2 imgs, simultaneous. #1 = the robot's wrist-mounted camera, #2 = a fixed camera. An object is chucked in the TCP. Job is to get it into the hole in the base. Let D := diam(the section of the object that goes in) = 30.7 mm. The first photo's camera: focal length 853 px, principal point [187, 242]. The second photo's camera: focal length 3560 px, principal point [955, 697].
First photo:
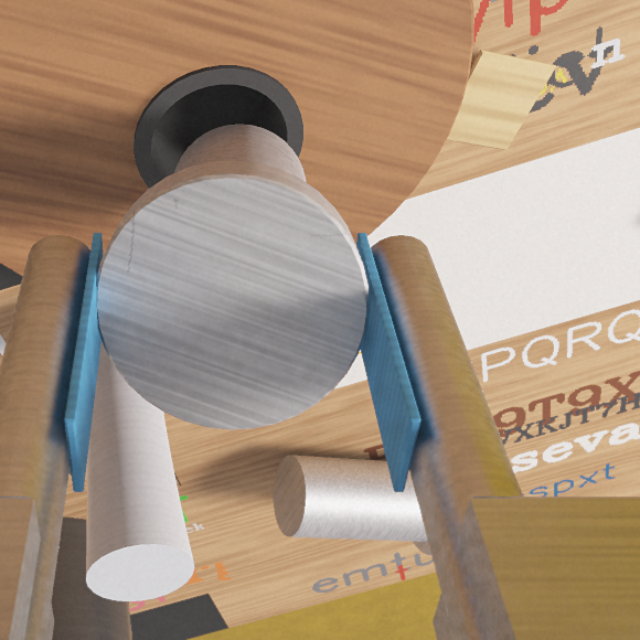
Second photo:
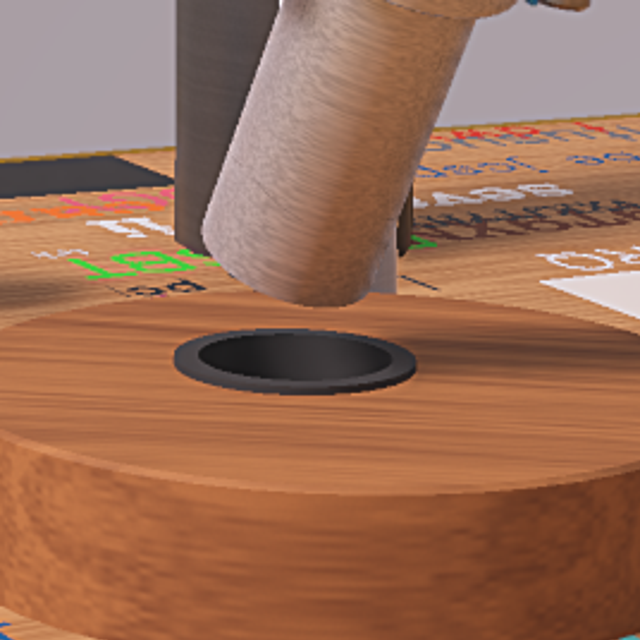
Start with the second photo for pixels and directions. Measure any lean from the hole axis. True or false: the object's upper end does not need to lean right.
true
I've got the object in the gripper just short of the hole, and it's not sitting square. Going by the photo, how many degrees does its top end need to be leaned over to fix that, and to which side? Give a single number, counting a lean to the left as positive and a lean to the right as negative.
17.0°
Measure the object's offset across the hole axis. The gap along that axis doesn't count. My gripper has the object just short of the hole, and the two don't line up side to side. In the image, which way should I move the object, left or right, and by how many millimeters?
Right, 2 mm
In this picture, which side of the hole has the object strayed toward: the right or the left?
It has strayed toward the left.
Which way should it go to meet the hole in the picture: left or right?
Right
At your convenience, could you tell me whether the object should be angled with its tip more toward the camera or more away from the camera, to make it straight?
Toward
